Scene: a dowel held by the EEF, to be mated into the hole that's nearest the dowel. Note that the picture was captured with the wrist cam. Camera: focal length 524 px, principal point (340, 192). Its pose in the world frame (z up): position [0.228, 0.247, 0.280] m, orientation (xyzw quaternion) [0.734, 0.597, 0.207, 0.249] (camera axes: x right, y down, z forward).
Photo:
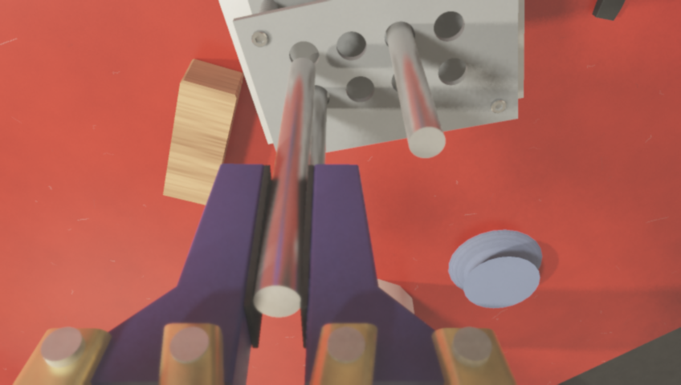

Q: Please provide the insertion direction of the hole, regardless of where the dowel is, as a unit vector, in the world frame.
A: [0.00, 0.00, -1.00]
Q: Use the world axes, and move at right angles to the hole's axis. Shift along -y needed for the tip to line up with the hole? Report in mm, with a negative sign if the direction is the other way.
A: -0.1
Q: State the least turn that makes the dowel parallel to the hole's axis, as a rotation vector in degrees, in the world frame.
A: [0, 0, 0]
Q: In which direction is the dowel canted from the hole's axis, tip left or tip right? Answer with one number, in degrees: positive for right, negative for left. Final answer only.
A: 0
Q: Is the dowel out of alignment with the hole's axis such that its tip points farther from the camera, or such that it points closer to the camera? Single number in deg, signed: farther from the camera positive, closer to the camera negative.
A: 0
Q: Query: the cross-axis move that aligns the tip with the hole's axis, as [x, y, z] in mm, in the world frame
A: [-0.2, 0.1, 0.0]
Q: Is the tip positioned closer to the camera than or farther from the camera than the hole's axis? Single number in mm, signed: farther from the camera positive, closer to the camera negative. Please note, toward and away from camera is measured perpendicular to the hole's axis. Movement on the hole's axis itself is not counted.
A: 0.2
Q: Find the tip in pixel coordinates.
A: (302, 70)
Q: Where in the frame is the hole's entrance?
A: (304, 55)
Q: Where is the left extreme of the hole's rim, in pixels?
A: (289, 53)
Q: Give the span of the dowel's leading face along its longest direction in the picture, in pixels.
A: 26
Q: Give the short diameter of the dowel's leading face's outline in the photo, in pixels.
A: 24
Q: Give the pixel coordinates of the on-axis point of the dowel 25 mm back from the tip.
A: (297, 121)
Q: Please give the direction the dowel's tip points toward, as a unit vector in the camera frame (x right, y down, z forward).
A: [-0.01, -0.62, 0.79]
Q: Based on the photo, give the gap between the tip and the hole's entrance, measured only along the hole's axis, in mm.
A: 8.3
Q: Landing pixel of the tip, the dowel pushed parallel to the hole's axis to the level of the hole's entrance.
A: (304, 56)
